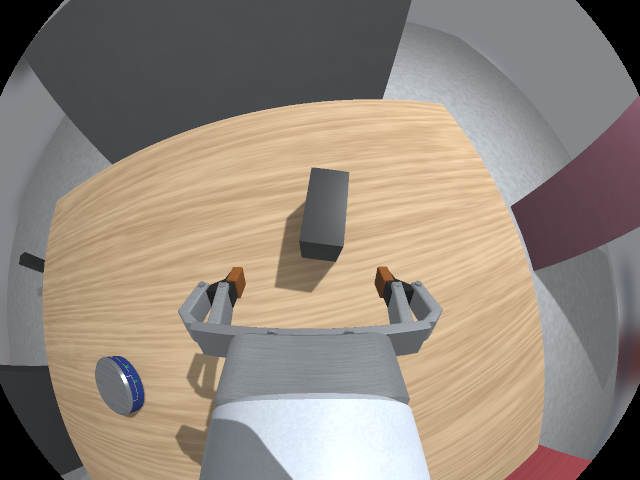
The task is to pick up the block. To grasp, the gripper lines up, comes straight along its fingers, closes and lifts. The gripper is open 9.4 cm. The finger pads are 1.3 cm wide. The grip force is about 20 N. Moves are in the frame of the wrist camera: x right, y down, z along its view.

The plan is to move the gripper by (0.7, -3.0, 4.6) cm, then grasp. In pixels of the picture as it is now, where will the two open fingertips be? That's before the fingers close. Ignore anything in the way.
(268, 235) and (371, 235)

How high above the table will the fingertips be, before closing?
6.1 cm

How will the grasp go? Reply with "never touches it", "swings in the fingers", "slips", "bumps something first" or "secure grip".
secure grip

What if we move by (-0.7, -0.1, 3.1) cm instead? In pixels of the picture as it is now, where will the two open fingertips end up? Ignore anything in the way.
(249, 268) and (359, 268)

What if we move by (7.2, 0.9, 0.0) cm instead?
(346, 289) and (456, 282)

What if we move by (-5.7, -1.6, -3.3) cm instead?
(152, 254) and (288, 257)

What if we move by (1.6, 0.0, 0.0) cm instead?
(266, 276) and (396, 274)

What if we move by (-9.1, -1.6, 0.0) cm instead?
(150, 251) and (249, 253)

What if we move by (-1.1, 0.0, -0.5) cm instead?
(228, 276) and (362, 277)

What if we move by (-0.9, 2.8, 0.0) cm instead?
(235, 311) and (361, 312)

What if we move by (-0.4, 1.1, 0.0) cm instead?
(240, 290) and (370, 290)
